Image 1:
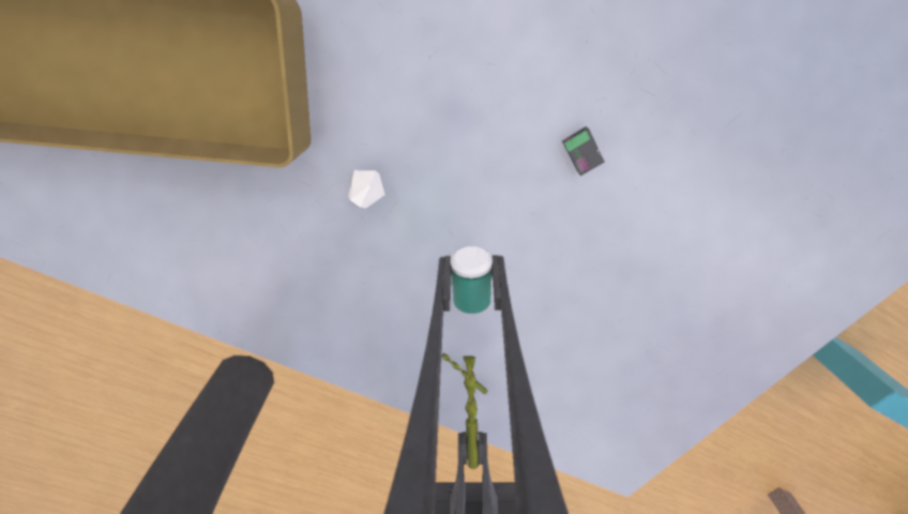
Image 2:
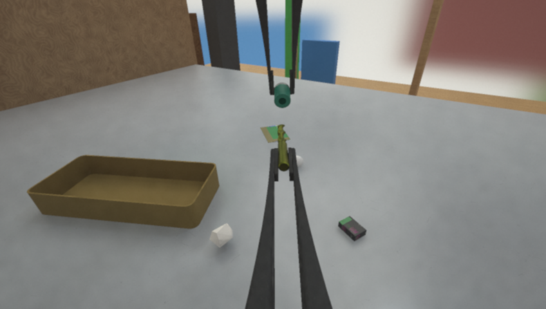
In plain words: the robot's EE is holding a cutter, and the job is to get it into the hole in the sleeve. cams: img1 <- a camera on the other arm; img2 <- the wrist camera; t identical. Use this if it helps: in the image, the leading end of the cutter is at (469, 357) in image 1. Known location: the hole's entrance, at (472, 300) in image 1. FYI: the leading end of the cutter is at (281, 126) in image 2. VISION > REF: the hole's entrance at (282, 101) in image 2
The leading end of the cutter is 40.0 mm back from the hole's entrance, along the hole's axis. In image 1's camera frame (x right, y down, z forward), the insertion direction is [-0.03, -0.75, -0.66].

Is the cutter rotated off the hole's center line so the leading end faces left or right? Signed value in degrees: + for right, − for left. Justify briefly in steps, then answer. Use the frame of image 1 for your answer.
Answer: Leading end at (469, 357)
50 mm back along its center line: (472, 434)
If it were straight, that would be at (470, 409)
The difference has a component of 1.1 px right
At about 1.82 px/mm, that's 1.1 / 1.82 = 0.6 mm
Its tail end leans asin(0.6 / 50) = 1° that way, so its leading end points left
=> -1

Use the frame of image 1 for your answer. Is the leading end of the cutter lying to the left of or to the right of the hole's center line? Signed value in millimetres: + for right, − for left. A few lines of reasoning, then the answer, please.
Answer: Leading end at (469, 357), hole at (472, 300)
Gap along the axis ≈ 40.0 mm
Pushed straight in, it lands at (467, 300)
Its miss has a component of 4.5 px left
Scale that way ≈ 2.37 px/mm
Offset = 4.5 / 2.37 = 1.9 mm
=> -1.9

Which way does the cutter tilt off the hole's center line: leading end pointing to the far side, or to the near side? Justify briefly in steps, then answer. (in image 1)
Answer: Leading end at (469, 357)
50 mm back along its center line: (472, 434)
If it were straight, that would be at (470, 409)
The difference has a component of 26.2 px to the near side
At about 1.73 px/mm, that's 26.2 / 1.73 = 15.1 mm
Its tail end leans asin(15.1 / 50) = 18° that way, so its leading end points to the far side
=> far side
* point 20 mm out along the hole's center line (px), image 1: (472, 330)
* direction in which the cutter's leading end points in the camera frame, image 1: [-0.04, -0.92, -0.40]
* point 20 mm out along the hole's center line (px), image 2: (282, 112)
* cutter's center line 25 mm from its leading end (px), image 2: (281, 136)
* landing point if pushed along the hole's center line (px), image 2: (280, 101)
